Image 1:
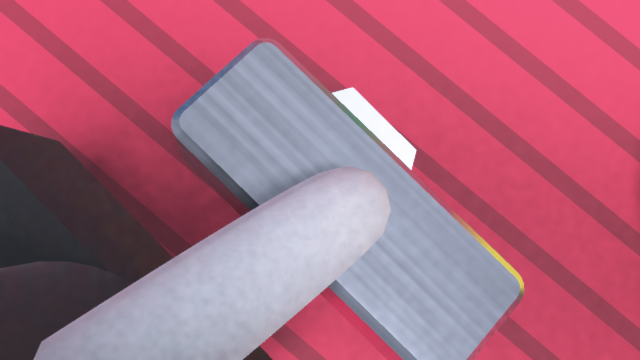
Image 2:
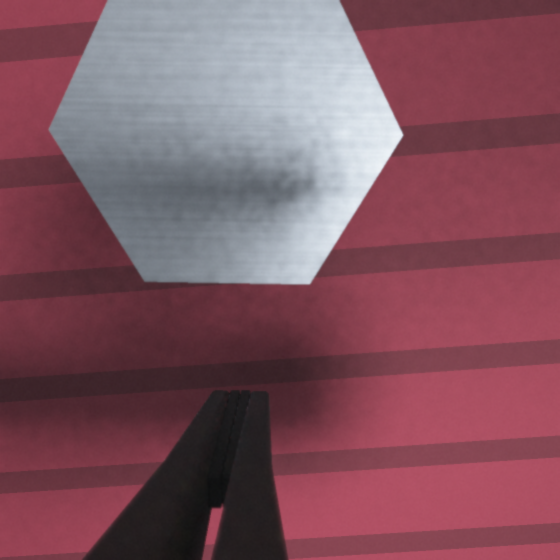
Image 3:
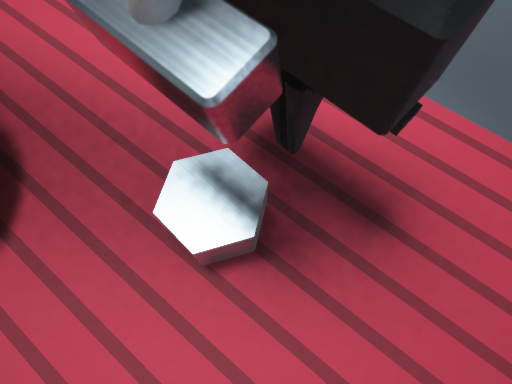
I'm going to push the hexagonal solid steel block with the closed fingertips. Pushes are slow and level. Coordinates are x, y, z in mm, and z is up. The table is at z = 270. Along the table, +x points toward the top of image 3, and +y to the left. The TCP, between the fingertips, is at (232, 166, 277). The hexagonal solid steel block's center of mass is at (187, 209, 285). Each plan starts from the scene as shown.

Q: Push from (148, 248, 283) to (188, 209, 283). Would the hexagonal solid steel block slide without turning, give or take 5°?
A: Yes.

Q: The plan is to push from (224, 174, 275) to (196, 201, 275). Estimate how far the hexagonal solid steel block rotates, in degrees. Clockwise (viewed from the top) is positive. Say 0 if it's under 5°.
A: 0

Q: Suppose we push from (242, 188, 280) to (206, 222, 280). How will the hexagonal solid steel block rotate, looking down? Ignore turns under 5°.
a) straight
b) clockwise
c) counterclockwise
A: c

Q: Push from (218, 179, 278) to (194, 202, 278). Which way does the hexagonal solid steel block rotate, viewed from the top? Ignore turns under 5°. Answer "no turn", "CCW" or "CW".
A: no turn

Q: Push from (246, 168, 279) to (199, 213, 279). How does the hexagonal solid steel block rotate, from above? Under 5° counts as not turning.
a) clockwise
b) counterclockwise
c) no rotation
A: b

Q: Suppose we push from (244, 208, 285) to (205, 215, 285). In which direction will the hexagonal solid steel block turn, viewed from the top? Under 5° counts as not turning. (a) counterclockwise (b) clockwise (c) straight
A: a

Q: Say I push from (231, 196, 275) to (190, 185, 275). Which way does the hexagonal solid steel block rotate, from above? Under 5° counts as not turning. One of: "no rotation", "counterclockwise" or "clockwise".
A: clockwise

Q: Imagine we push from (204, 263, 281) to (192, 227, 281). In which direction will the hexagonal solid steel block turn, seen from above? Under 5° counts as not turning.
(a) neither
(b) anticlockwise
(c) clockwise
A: a

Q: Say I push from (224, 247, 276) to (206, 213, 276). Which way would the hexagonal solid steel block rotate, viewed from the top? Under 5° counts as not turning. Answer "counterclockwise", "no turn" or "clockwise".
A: clockwise

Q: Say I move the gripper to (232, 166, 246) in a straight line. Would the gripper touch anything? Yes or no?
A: Yes
